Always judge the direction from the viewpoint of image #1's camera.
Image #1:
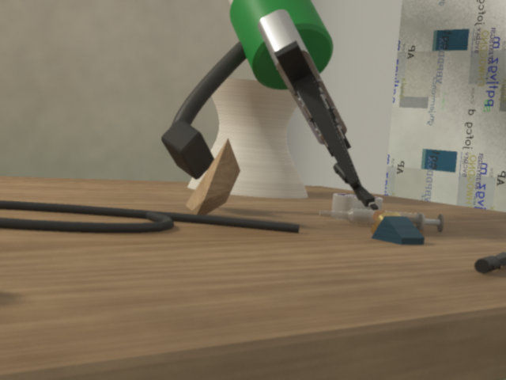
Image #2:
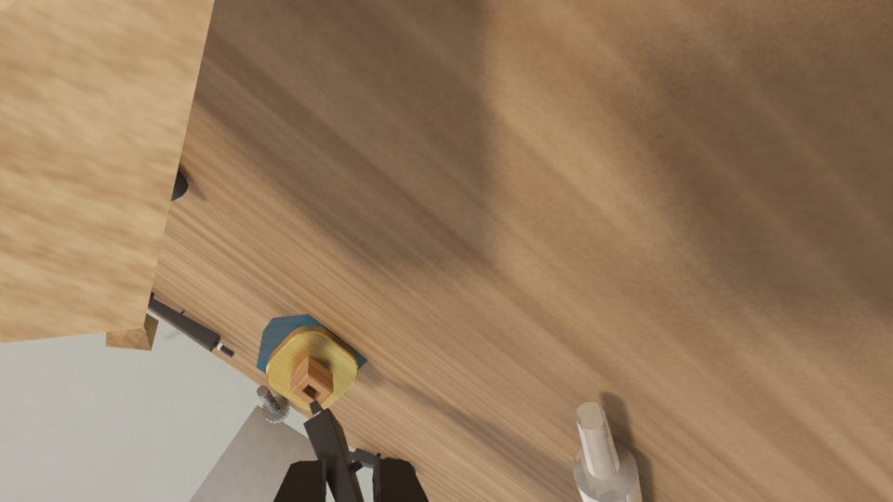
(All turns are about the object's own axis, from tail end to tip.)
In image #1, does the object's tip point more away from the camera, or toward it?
toward

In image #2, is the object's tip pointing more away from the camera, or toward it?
away

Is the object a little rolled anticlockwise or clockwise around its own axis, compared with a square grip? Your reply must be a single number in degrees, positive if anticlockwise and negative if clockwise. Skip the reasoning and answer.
-32
